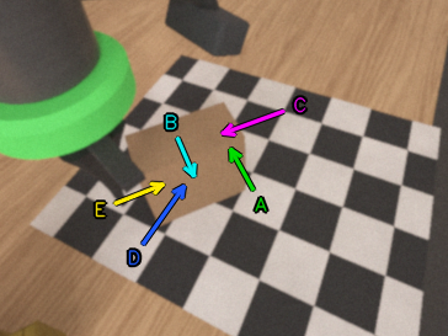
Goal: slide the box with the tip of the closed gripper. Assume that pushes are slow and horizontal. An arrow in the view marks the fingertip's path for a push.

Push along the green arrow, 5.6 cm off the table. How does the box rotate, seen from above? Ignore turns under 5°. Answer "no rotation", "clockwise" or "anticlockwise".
anticlockwise
